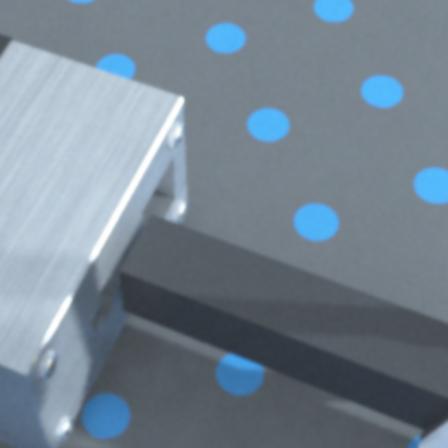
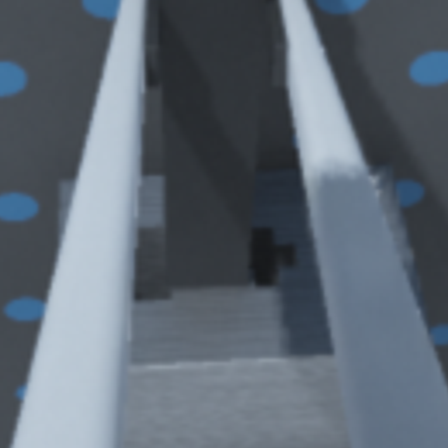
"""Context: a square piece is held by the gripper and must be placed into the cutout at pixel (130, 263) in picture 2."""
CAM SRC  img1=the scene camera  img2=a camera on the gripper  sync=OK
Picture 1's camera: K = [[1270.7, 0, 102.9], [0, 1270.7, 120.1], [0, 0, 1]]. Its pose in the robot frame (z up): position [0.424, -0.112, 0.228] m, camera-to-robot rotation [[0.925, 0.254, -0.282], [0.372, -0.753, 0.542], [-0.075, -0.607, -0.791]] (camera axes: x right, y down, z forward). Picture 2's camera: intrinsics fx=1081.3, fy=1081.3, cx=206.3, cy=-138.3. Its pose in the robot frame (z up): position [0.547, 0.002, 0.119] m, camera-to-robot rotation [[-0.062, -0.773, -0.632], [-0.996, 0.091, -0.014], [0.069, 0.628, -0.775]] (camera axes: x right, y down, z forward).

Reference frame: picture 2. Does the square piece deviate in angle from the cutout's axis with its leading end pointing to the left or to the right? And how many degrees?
0 degrees
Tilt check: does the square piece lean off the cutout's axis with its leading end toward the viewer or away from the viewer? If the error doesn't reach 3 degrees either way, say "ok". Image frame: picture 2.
ok
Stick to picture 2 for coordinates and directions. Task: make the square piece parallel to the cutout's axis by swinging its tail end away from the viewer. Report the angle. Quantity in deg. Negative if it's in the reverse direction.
0
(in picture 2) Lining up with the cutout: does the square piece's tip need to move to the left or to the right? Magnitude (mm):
13.9 mm left
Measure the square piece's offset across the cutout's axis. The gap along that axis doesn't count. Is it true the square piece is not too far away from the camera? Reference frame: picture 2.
No
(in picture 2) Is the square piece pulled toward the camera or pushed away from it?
pushed
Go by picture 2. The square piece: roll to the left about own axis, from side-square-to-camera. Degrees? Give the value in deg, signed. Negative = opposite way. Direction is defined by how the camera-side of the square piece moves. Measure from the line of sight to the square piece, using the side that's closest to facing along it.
-2
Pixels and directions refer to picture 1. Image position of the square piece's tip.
(137, 262)
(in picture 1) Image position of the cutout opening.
(159, 204)
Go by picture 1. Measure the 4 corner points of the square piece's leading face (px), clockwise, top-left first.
(151, 214), (153, 255), (122, 310), (119, 270)
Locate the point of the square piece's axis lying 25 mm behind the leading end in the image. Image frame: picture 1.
(254, 307)
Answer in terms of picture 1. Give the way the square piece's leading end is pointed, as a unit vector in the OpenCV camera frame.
[-0.89, -0.31, 0.32]
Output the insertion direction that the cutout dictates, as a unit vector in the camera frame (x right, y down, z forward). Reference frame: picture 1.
[-0.89, -0.31, 0.32]
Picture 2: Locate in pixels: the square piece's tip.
(205, 250)
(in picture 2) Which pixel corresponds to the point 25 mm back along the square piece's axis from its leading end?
(207, 169)
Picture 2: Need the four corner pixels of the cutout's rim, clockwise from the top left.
(90, 230), (169, 225), (172, 299), (89, 304)
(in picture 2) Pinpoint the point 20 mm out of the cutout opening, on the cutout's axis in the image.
(127, 200)
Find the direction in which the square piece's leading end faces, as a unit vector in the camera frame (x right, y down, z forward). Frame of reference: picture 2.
[-0.01, 0.78, 0.63]
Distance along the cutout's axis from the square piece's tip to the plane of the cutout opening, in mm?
1.5 mm
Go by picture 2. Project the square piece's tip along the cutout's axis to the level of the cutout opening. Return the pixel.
(205, 255)
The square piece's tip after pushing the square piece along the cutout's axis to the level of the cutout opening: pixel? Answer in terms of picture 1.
(130, 260)
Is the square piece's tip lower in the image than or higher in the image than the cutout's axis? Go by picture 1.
lower
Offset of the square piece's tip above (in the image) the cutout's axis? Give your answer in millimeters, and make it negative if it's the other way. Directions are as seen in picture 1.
-12.6
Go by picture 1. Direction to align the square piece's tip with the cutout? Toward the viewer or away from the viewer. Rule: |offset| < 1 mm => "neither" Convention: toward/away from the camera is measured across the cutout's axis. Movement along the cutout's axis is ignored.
away
